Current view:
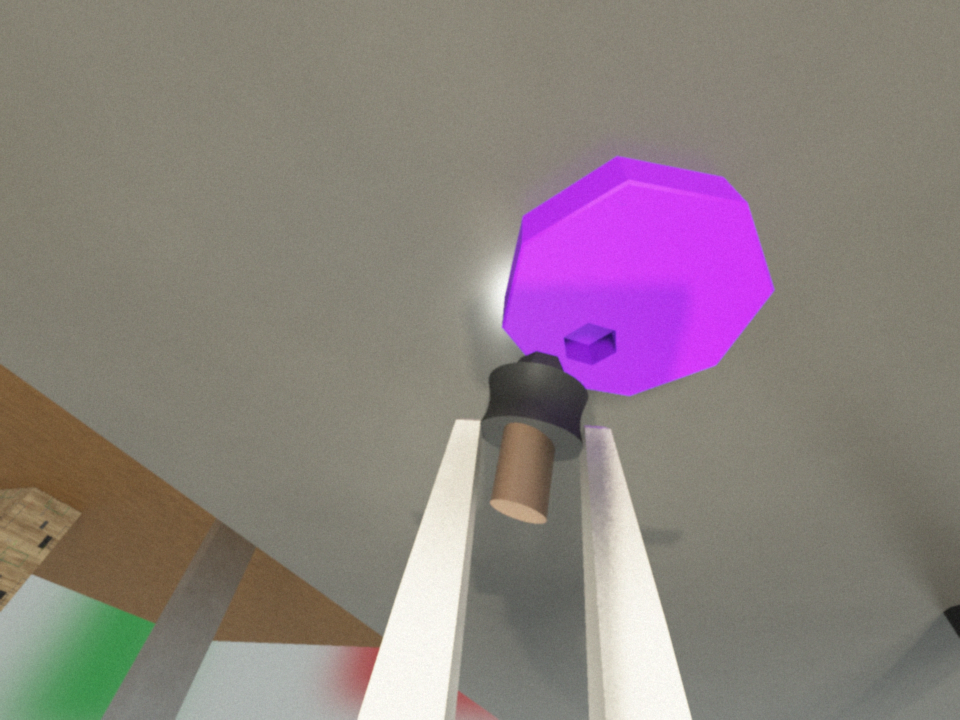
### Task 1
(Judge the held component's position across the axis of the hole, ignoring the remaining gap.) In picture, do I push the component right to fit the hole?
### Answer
Yes
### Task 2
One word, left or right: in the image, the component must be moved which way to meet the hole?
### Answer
right
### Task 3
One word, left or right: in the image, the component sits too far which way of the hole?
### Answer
left
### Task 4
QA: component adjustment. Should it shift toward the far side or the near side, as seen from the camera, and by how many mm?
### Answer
Near side, 1.2 mm
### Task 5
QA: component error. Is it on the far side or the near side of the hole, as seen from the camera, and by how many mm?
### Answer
Far side, 1.2 mm
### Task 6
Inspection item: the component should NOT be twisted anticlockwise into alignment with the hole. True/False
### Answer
True
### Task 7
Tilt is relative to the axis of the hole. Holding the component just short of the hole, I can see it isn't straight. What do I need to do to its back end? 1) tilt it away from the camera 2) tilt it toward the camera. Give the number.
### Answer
2
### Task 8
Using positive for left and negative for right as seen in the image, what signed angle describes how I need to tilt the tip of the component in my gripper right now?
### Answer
10°
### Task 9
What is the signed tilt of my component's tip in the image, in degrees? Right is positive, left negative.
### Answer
10°
